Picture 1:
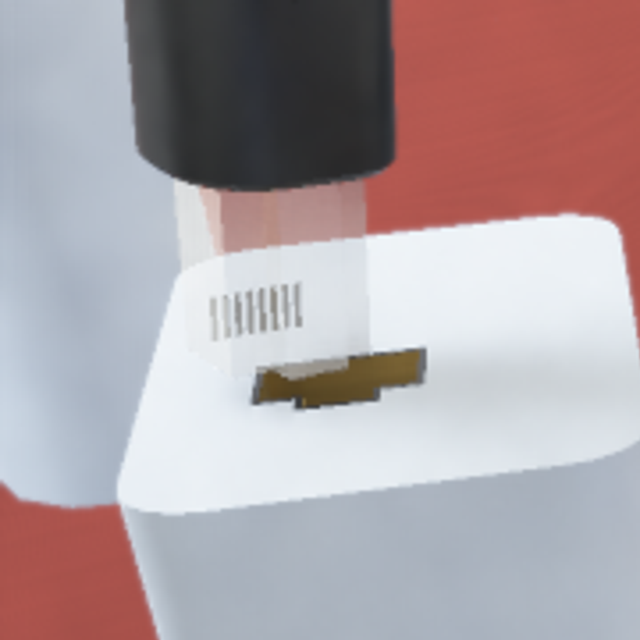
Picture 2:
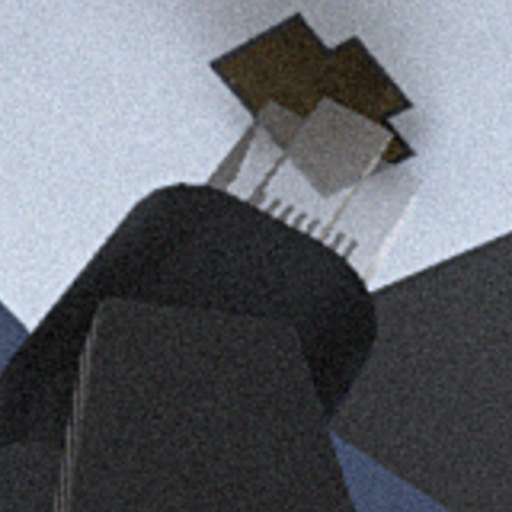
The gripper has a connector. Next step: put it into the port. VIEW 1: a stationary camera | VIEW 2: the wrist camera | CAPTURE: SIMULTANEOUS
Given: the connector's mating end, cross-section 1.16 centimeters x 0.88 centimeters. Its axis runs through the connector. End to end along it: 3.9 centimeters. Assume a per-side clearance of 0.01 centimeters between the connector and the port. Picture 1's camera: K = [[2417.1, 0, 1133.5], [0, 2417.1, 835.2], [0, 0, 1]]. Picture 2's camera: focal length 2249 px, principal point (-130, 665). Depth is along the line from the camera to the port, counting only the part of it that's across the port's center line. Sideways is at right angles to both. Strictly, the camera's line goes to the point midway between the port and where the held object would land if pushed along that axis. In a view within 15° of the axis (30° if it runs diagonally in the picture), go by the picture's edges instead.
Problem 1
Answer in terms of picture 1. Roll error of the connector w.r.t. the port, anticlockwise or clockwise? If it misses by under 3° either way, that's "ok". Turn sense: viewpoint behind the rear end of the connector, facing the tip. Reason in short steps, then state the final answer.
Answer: Across its tip, its midline runs from (209, 365) to (348, 340)
Matched to the port, that would run from (200, 350) to (359, 355)
So it's rolled about 33° anticlockwise
=> anticlockwise
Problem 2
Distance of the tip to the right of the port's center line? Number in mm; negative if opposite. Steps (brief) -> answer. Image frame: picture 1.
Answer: Tip at (280, 353), port at (340, 375)
Gap along the axis ≈ 2.1 mm
Pushed straight in, it lands at (286, 378)
Its miss has a component of 53.0 px to the left
Scale that way ≈ 13.46 px/mm
Offset = 53.0 / 13.46 = 3.9 mm
=> -3.9
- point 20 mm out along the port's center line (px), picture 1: (280, 117)
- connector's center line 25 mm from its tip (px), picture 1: (261, 21)
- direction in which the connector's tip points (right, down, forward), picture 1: [-0.12, 0.85, 0.51]
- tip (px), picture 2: (330, 176)
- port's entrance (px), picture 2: (311, 108)
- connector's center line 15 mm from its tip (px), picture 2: (243, 297)
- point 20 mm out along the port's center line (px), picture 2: (222, 309)
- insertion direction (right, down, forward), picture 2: [0.38, -0.75, 0.53]
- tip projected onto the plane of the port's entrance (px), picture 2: (338, 156)
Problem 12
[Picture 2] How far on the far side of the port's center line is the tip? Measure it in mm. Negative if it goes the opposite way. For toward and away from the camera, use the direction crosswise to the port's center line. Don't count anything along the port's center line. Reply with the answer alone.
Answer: 2.9
